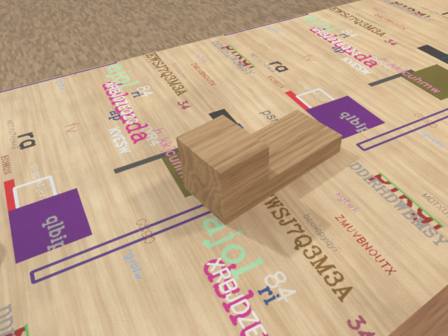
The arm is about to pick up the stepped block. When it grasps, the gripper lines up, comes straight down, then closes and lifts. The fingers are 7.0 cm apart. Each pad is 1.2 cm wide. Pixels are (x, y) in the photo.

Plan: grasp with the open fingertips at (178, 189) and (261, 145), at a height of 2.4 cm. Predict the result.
It's held firmly, and lifts cleanly.
